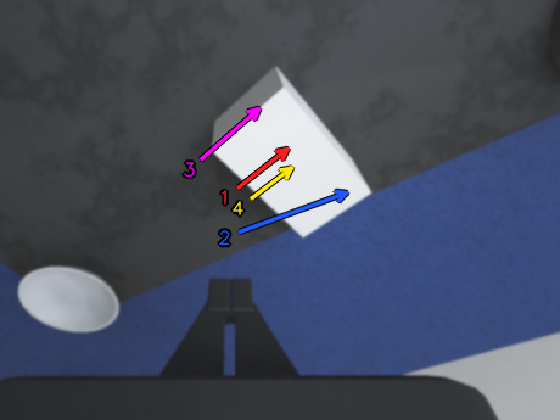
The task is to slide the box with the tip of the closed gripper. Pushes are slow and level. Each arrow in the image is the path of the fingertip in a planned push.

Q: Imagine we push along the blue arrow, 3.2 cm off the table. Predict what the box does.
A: It slides, and turns counterclockwise by about 40° (seen from above).

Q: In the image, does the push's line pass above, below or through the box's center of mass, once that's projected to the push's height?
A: Below it

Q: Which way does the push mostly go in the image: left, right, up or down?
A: right
